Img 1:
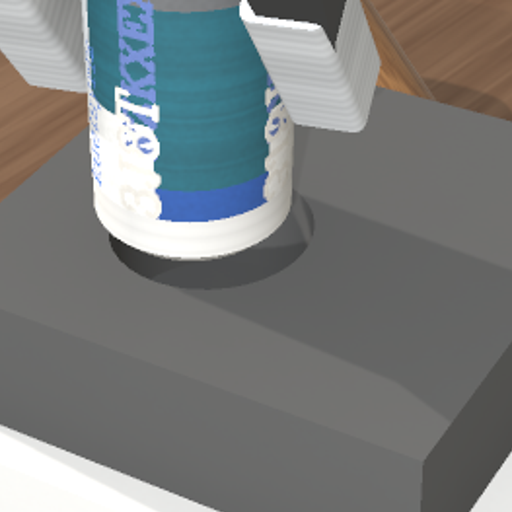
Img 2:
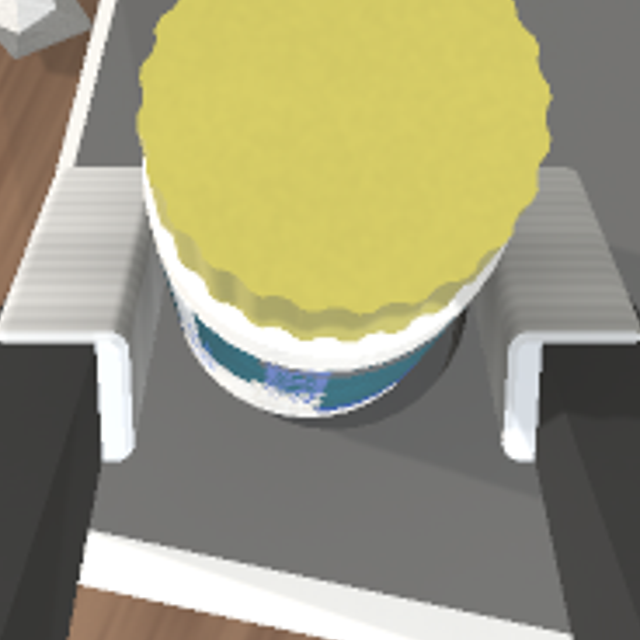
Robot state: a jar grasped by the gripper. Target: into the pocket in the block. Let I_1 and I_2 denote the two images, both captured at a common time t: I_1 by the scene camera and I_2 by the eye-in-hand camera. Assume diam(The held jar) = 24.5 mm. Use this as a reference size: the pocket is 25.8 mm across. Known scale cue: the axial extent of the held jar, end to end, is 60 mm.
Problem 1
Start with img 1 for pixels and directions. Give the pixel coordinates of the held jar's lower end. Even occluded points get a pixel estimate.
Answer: (193, 211)
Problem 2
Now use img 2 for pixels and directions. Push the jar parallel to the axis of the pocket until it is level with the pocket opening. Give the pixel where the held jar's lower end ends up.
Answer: (306, 290)
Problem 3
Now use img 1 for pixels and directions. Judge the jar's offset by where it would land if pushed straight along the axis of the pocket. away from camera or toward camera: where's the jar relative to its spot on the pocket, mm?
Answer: away from camera, 1.0 mm
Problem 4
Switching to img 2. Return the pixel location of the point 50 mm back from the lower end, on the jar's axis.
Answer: (335, 153)
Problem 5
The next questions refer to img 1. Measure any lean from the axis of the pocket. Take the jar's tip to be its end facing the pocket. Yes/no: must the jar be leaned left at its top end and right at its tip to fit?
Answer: yes
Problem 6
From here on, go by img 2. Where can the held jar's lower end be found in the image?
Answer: (306, 287)
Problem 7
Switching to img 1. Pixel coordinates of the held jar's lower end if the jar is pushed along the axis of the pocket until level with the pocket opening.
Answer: (193, 222)
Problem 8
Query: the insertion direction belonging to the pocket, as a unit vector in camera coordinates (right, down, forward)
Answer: [0.06, 0.73, 0.69]
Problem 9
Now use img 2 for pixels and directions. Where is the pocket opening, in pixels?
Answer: (332, 291)
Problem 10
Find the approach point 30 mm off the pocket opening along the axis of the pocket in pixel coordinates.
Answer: (337, 227)
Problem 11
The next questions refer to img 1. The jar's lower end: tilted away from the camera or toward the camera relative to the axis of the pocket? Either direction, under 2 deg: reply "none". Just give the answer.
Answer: none
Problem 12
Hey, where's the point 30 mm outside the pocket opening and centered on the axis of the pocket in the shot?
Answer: (199, 9)
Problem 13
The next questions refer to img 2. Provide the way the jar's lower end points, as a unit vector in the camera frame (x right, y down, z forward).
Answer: [-0.04, 0.25, 0.97]
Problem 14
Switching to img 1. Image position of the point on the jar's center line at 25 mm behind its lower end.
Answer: (190, 32)
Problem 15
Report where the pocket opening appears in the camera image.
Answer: (211, 226)
